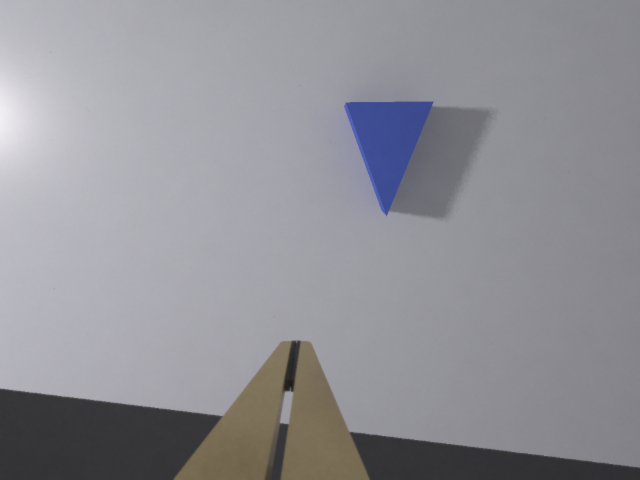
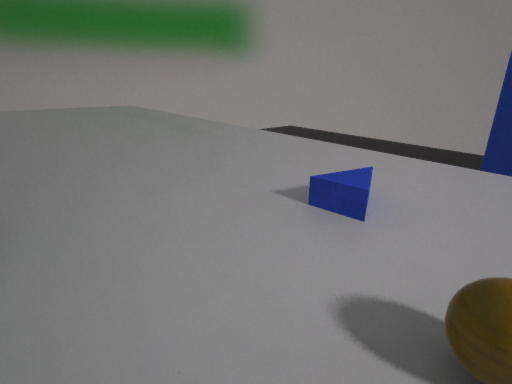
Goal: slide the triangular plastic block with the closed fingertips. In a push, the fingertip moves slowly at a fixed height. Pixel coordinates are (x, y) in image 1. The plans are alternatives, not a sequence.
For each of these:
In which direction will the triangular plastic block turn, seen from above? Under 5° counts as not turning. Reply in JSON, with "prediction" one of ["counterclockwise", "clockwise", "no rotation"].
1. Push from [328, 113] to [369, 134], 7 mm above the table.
{"prediction": "clockwise"}
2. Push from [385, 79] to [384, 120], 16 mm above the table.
{"prediction": "no rotation"}
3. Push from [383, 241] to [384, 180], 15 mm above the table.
{"prediction": "no rotation"}
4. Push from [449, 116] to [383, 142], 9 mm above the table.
{"prediction": "counterclockwise"}
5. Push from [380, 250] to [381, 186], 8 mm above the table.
{"prediction": "no rotation"}
